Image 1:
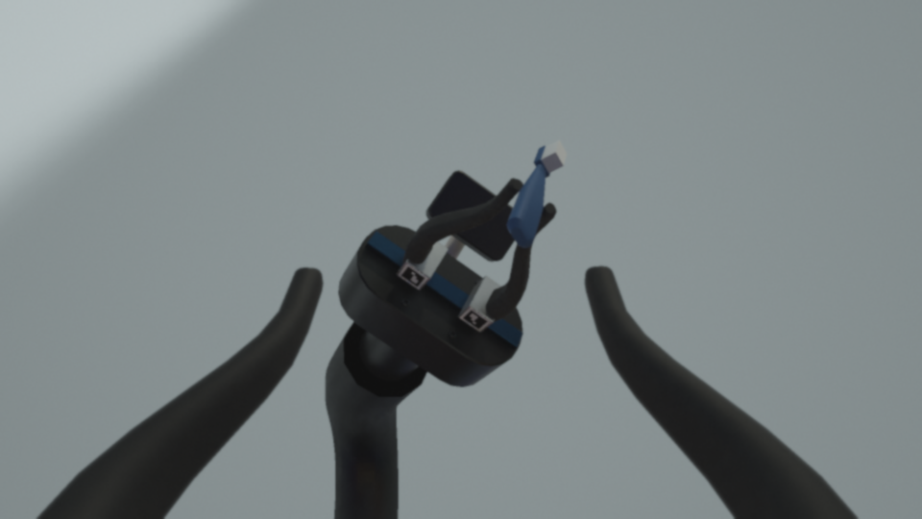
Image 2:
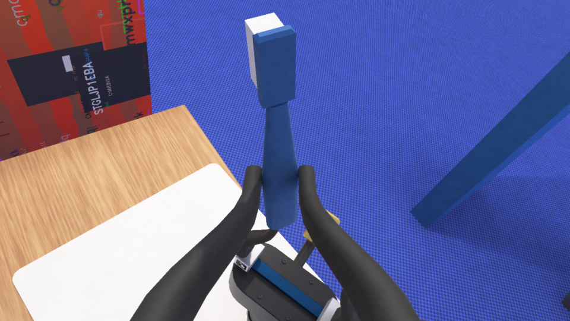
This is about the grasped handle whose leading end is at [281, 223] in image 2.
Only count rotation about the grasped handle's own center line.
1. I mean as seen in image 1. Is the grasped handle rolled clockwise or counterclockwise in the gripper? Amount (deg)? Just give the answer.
clockwise, 23.9°
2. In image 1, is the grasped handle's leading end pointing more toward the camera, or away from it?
toward
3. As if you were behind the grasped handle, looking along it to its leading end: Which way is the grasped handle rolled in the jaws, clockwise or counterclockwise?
counterclockwise
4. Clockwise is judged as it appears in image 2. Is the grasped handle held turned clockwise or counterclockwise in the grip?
counterclockwise
